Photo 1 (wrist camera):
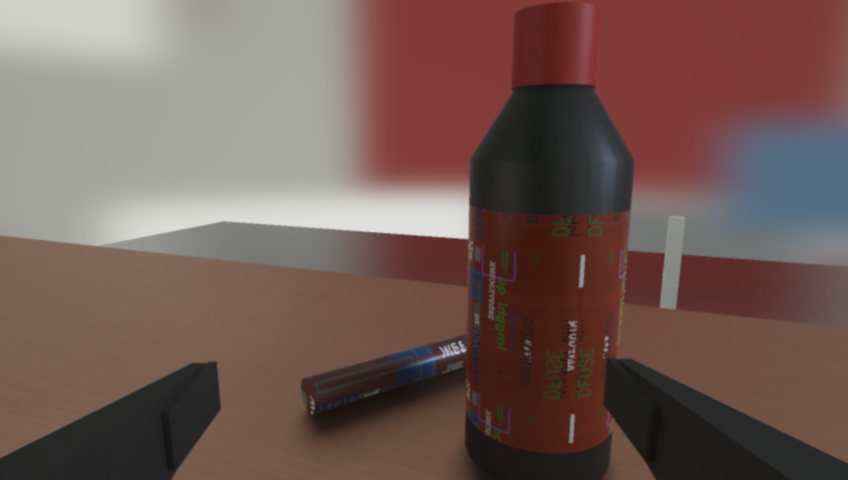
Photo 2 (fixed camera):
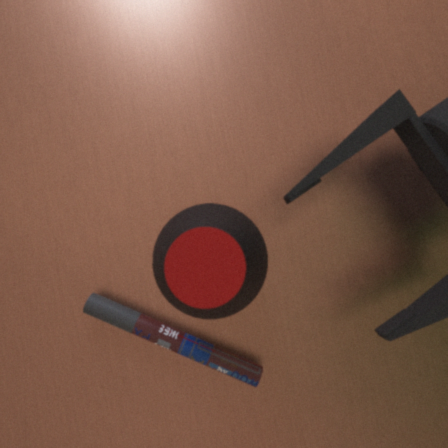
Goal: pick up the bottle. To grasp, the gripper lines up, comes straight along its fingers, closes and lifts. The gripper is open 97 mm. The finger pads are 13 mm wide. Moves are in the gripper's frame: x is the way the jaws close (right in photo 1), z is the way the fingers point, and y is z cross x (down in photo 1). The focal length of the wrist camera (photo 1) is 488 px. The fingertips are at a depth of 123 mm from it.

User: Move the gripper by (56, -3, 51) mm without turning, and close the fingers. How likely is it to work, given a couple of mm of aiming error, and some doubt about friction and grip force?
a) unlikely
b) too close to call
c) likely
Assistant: b

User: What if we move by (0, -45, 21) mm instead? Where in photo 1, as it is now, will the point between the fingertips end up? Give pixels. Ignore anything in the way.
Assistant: (412, 195)

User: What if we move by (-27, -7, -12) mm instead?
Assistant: (290, 382)
